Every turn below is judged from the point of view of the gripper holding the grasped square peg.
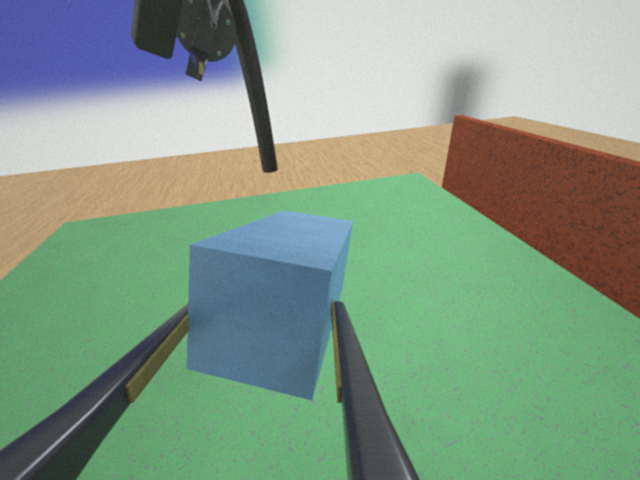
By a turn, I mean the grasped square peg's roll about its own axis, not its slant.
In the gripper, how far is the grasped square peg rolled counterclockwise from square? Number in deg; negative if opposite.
-7.8
